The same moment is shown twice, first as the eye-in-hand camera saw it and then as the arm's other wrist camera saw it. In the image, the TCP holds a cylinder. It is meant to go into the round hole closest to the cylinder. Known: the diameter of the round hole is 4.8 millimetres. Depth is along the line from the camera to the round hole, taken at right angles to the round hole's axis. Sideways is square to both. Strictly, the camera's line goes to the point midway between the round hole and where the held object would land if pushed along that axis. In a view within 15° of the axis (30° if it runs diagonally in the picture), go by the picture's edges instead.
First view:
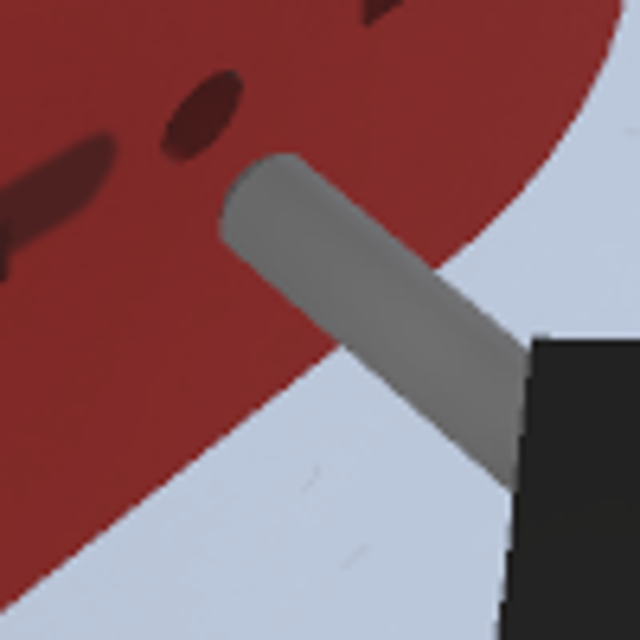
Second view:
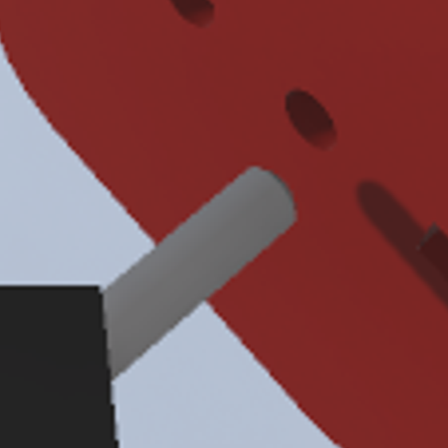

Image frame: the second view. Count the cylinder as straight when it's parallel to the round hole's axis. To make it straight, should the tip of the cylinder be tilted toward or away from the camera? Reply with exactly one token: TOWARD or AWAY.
AWAY

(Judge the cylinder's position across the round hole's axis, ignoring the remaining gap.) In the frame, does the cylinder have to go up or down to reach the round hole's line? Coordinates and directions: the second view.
It has to go up in the frame.

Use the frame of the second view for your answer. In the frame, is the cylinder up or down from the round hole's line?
It's down from the line in the frame.
